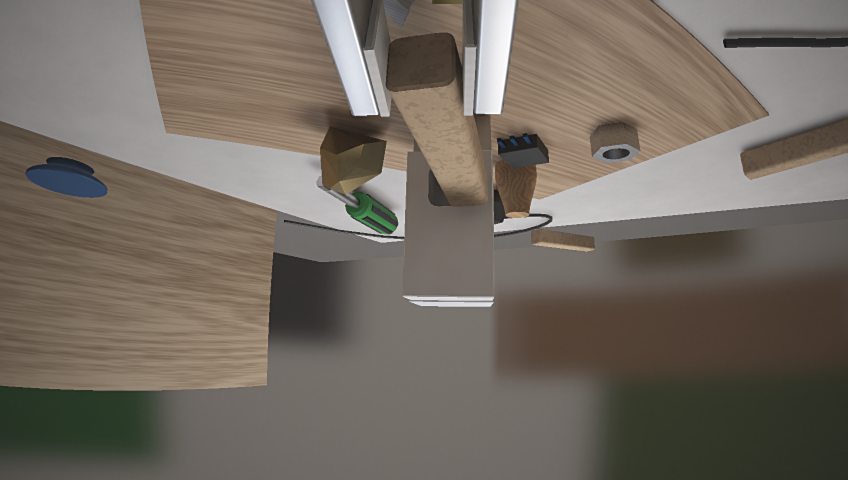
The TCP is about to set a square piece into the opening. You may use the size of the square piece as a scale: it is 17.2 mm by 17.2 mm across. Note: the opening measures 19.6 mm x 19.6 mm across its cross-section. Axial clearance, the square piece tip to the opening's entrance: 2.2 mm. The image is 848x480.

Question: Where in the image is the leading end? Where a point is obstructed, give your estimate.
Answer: (468, 187)
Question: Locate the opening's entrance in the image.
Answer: (450, 185)
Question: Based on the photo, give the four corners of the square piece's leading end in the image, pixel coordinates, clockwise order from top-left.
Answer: (450, 172), (485, 170), (486, 204), (450, 205)
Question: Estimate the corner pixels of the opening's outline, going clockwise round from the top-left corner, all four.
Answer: (428, 165), (472, 164), (472, 206), (427, 206)
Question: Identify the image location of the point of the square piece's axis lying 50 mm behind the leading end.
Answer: (449, 135)
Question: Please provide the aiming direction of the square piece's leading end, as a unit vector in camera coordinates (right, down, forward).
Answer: [0.22, 0.23, 0.95]
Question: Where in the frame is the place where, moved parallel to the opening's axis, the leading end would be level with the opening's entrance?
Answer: (468, 189)
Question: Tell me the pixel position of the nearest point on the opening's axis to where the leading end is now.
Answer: (450, 183)
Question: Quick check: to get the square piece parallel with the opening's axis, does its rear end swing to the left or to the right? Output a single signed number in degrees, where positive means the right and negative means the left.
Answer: 5.8
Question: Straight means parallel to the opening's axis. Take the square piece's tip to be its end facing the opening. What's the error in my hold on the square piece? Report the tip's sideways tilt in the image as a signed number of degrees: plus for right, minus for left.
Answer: 5.8°
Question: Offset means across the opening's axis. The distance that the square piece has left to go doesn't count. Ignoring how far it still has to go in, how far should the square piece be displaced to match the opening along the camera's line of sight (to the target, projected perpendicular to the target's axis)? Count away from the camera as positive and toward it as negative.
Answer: +3.1 mm
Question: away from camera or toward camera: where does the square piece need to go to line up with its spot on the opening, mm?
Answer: away from camera, 3.1 mm
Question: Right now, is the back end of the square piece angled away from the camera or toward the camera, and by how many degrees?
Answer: Away from the camera, 2.4 degrees
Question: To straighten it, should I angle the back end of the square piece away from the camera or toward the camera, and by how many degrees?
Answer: Toward the camera, 2.4 degrees
